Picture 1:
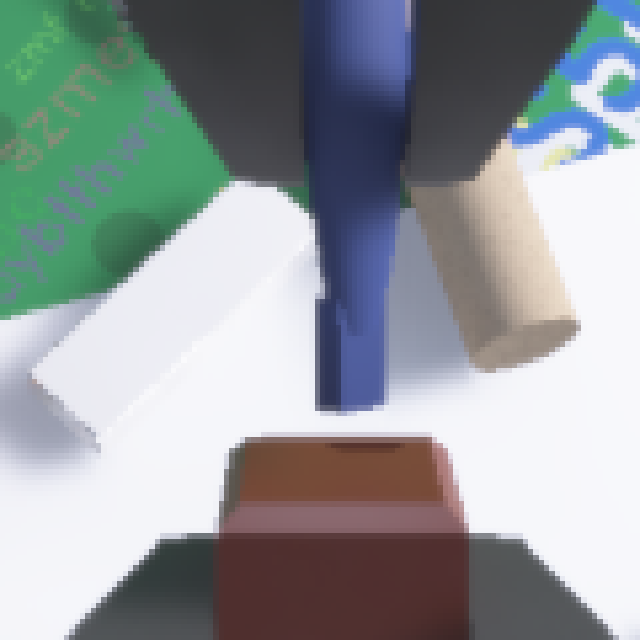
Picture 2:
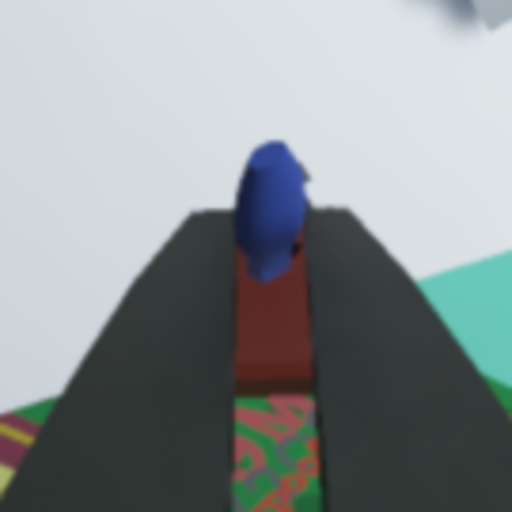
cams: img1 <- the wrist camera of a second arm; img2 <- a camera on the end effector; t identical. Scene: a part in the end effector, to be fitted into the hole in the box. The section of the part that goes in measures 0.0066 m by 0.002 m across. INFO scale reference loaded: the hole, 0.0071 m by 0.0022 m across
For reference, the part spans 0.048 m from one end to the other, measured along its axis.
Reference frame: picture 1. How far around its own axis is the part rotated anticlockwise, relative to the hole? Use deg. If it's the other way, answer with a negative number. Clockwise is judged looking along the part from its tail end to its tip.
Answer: 30
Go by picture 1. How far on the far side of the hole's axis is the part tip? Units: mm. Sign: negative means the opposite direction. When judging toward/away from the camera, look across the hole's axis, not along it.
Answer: -4
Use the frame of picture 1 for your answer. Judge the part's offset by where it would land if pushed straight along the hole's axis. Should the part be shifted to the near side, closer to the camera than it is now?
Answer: No
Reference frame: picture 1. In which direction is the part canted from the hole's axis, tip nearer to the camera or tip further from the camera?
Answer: Further
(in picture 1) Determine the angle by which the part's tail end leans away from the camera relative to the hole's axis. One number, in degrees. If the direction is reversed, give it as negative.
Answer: -2
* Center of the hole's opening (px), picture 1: (366, 446)
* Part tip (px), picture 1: (357, 408)
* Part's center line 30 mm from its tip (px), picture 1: (354, 26)
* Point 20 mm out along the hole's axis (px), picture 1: (366, 206)
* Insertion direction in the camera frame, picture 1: [0.00, 0.96, 0.27]
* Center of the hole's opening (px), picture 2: (278, 250)
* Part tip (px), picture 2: (272, 270)
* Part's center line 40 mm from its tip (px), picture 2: (268, 179)
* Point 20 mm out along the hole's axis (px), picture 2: (278, 204)
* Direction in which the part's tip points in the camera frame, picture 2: [0.01, 0.36, 0.93]
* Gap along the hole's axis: 4 mm
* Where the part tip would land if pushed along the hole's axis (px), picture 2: (273, 278)
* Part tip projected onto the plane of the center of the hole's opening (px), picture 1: (357, 460)
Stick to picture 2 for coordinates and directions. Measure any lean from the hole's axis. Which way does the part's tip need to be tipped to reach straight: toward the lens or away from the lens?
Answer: Toward the lens, by 2°.
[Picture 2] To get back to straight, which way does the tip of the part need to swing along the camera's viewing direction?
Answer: Toward the camera
